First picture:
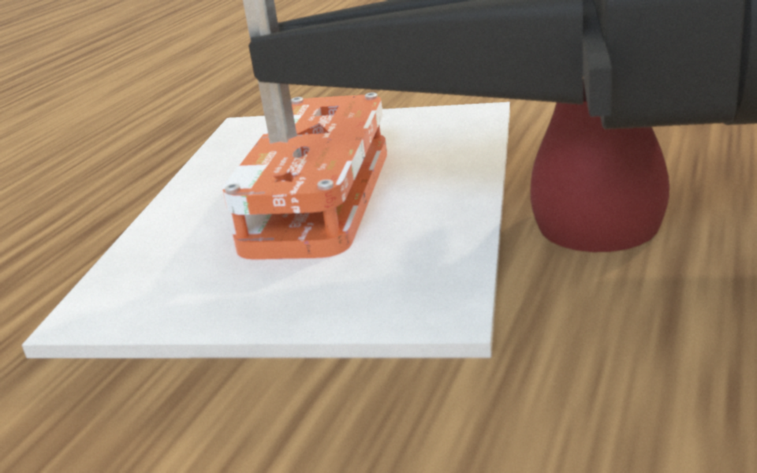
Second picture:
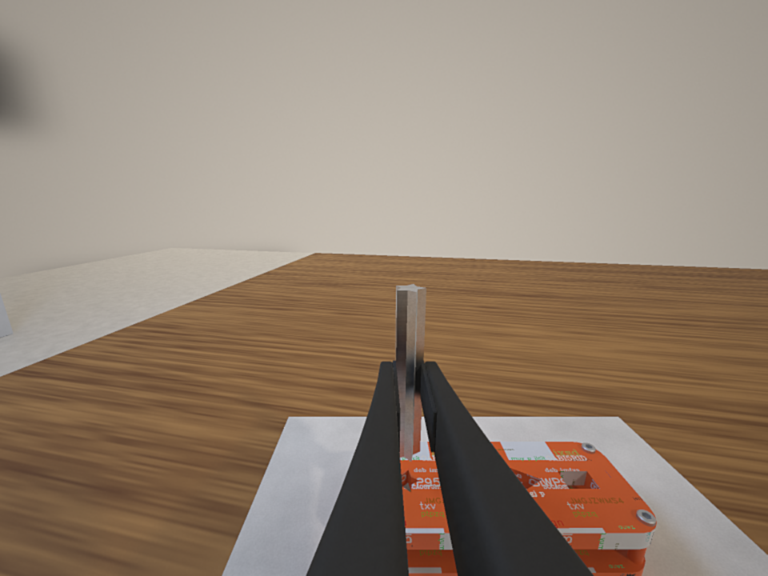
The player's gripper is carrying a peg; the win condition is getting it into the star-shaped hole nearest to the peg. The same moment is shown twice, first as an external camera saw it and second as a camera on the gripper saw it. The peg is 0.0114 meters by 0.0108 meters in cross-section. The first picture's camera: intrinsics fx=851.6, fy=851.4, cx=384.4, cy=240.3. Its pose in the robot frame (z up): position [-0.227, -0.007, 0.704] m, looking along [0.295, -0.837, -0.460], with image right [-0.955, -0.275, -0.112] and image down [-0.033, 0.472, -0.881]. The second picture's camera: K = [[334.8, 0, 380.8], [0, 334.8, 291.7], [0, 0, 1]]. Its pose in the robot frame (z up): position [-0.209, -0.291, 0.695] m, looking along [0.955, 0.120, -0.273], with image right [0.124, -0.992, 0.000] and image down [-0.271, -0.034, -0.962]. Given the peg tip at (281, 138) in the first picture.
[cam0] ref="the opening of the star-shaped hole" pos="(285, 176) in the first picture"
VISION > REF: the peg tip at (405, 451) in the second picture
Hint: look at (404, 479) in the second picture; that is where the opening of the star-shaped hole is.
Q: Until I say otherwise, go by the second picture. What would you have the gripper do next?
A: Move the peg 0.12 cm away from the camera. Then slide it straight in.
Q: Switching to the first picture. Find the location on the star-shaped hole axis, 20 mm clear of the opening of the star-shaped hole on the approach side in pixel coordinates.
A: (276, 128)
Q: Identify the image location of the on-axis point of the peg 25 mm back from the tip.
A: (270, 75)
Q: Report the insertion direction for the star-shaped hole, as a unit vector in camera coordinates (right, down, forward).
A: [0.11, 0.88, 0.46]
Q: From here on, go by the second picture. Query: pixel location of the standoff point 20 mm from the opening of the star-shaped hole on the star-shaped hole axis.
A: (405, 441)
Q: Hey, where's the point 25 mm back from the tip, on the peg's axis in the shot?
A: (407, 399)
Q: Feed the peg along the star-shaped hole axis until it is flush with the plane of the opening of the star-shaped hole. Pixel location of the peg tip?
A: (405, 481)
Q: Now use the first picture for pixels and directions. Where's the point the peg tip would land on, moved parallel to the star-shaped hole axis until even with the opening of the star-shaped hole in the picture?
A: (288, 176)
